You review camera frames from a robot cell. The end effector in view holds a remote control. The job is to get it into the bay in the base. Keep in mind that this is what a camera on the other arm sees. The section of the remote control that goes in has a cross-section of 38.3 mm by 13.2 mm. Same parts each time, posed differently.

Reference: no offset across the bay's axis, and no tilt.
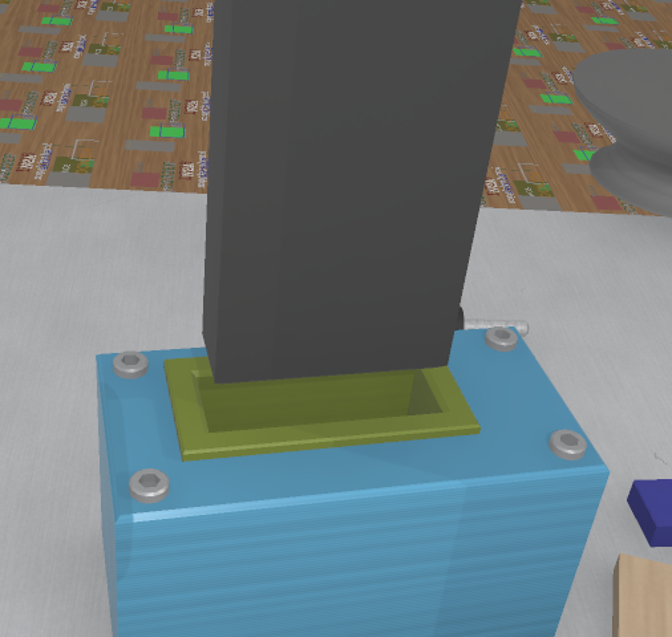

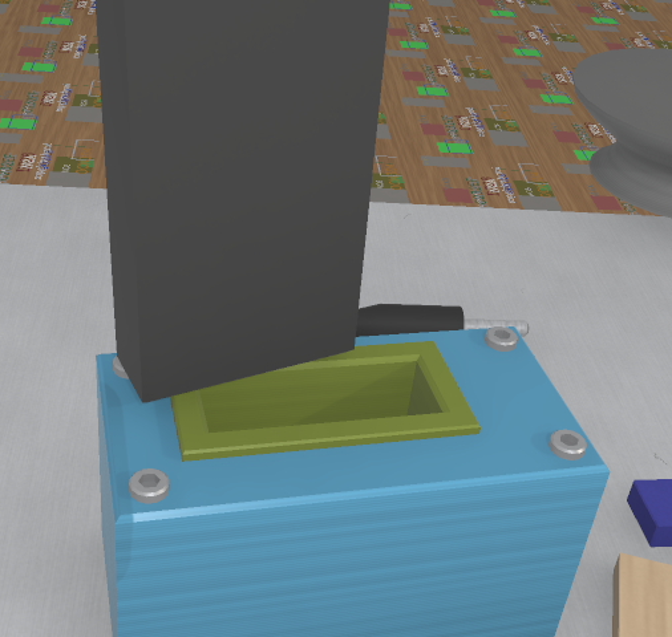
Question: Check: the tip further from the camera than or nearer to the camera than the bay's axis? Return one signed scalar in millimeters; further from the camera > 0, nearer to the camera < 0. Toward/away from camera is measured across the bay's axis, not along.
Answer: 5.4
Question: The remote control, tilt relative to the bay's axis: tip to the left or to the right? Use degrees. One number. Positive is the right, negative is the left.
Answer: 1.7
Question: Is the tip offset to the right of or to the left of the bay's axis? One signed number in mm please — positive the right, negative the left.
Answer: -14.4
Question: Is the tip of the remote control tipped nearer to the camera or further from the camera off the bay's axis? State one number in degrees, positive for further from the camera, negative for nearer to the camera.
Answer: 0.7
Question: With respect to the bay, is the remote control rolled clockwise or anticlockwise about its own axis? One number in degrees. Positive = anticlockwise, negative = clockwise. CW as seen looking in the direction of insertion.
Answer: 12.8
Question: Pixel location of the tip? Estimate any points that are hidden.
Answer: (237, 358)

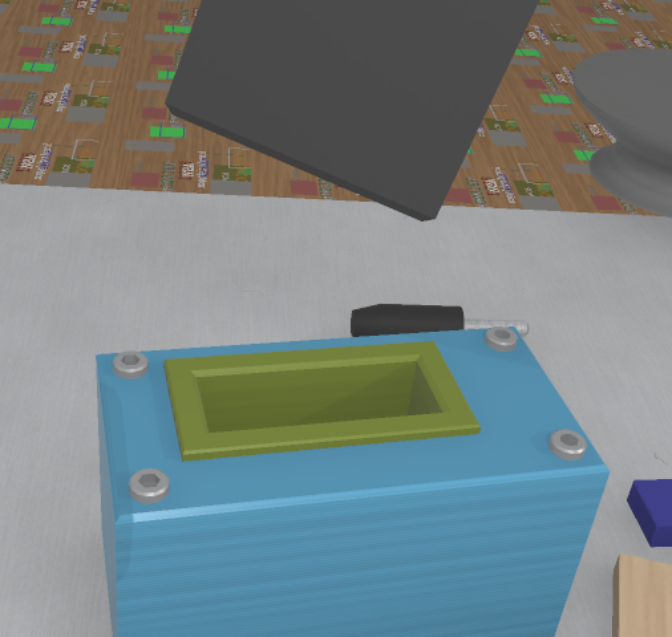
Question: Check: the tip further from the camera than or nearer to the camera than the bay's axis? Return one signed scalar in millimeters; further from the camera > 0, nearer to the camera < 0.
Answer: -8.5
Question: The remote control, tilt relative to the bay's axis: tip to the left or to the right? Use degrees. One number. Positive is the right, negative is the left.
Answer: -16.7
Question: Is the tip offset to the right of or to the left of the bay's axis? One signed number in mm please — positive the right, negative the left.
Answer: -6.3
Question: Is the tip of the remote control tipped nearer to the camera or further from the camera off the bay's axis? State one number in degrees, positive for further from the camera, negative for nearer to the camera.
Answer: -13.1
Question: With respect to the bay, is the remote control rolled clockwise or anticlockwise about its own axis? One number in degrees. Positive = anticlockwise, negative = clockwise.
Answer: -21.3
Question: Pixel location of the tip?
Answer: (302, 160)

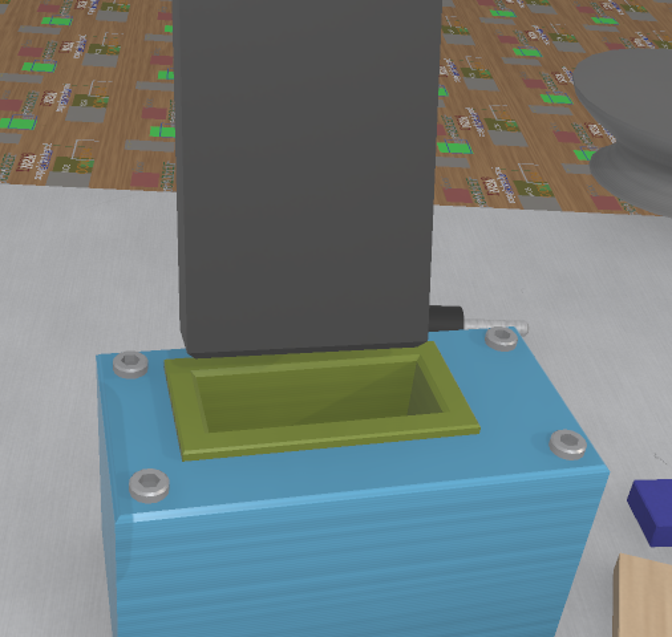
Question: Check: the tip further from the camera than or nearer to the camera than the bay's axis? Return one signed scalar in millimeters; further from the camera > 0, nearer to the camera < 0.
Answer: -0.9
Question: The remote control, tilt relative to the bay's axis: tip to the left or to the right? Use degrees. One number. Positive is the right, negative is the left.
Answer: 5.4
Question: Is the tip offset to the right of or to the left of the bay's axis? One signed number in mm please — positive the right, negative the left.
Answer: -3.7
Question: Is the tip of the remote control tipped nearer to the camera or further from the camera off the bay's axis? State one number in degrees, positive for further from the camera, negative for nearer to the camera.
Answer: -18.8
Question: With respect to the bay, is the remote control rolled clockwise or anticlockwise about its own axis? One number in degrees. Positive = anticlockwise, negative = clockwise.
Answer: -2.6
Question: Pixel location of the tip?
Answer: (302, 343)

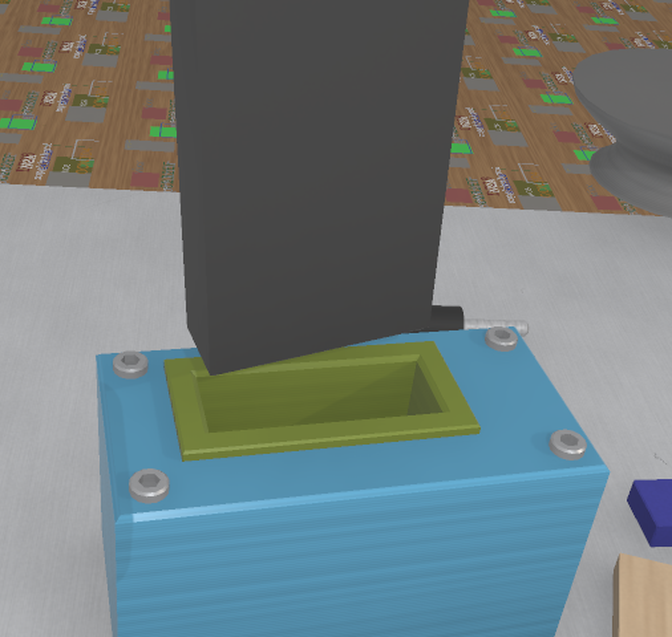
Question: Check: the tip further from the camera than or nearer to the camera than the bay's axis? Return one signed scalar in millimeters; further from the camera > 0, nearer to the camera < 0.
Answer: 5.0
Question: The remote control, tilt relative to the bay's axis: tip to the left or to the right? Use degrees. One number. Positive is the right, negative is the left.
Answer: 3.2
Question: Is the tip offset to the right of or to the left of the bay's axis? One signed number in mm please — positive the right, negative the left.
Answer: -2.9
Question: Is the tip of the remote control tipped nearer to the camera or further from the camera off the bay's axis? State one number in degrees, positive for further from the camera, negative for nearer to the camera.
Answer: 2.9
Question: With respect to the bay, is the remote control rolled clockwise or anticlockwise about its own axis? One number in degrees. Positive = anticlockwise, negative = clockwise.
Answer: 8.0
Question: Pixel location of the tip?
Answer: (308, 333)

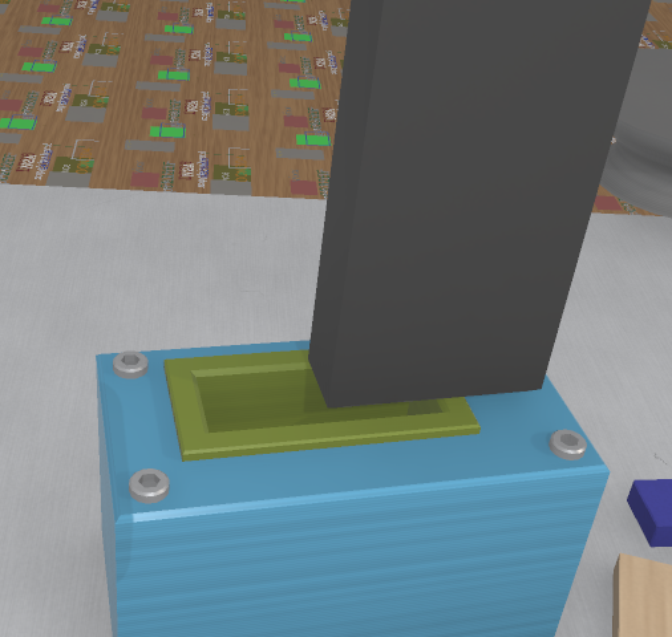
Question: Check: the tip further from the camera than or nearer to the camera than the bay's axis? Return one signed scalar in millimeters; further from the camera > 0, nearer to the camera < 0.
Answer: 7.1
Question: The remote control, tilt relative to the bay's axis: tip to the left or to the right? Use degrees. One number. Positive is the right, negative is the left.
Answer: -0.5
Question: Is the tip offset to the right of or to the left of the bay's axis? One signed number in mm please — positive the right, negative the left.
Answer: 17.2
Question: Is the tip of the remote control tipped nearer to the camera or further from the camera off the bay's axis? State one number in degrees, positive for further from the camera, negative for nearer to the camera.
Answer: -0.2
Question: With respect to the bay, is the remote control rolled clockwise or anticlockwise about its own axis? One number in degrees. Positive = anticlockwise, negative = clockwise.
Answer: 0.9
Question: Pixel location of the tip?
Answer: (423, 380)

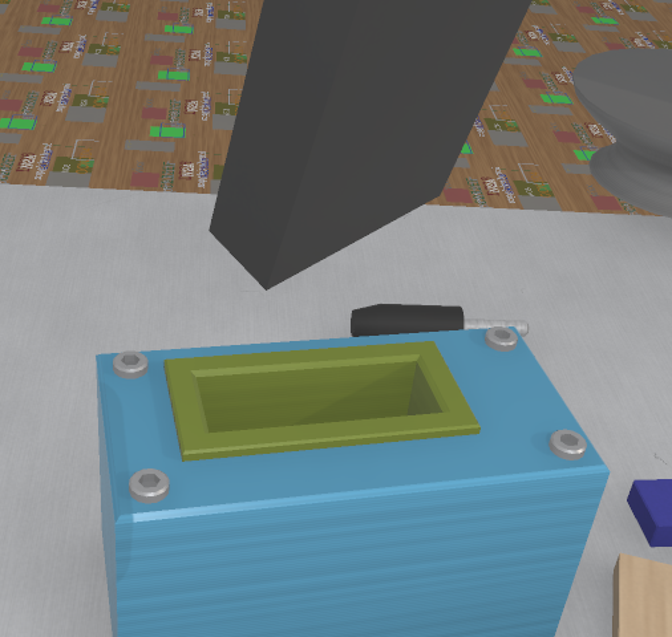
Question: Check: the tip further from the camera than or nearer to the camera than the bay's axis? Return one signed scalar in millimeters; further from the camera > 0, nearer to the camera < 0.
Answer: 5.5
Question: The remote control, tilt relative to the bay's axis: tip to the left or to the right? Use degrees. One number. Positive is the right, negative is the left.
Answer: -9.8
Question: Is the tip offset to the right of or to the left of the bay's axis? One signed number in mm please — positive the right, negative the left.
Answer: -1.8
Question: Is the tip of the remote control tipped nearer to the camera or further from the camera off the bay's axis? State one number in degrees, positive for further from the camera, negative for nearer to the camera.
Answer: 16.0
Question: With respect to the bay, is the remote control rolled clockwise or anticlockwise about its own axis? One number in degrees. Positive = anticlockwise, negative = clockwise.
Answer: 31.8
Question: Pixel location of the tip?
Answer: (328, 218)

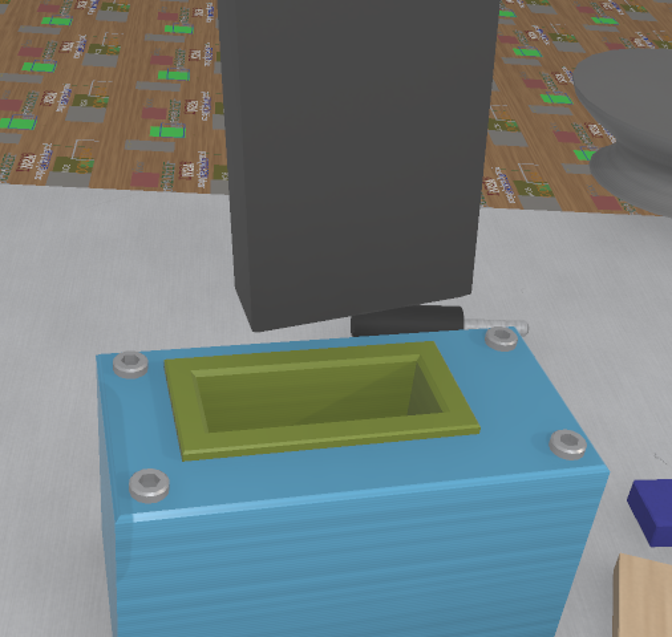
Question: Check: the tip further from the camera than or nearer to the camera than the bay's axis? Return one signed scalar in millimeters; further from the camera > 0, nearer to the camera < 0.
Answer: 12.5
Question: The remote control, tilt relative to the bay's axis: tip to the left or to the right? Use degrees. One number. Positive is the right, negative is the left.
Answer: 5.4
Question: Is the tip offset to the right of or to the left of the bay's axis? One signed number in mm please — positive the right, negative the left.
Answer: 3.5
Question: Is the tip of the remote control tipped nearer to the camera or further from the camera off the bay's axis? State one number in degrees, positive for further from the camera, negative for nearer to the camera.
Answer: 1.8
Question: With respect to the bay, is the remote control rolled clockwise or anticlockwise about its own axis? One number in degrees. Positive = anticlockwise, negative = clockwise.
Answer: 2.6
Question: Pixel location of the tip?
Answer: (352, 297)
